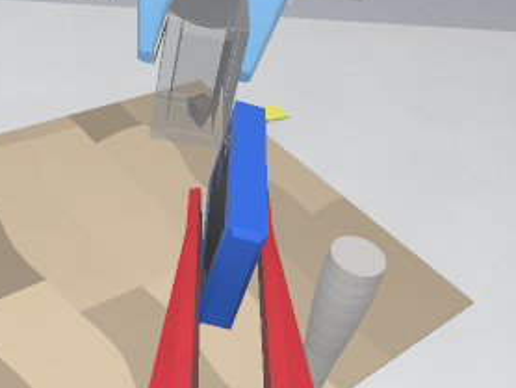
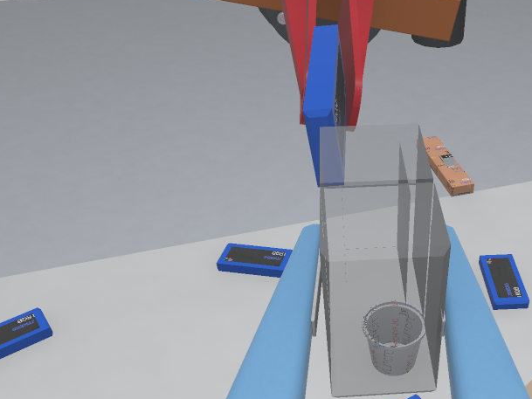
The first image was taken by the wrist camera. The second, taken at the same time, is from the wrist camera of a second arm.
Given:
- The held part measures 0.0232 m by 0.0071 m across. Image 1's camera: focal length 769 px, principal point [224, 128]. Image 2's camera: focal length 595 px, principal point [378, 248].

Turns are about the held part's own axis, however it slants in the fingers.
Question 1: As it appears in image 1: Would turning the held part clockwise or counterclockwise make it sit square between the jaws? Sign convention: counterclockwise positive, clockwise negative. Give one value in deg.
17

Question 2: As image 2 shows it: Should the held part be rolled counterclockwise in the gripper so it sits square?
No

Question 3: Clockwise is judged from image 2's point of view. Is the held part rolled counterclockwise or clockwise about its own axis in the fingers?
Counterclockwise

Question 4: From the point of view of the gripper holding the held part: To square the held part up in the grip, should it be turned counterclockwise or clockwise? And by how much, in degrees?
Counterclockwise, 17 degrees
